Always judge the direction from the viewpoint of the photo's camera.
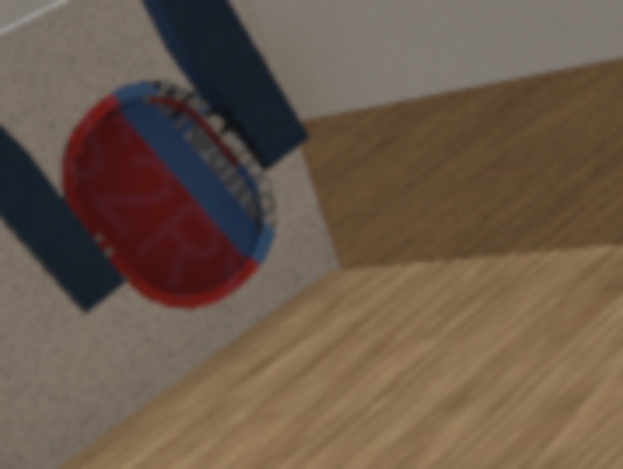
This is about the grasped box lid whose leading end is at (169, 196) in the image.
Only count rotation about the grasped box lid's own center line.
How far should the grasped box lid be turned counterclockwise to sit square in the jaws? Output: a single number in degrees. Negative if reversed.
-4
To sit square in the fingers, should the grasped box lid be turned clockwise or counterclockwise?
clockwise
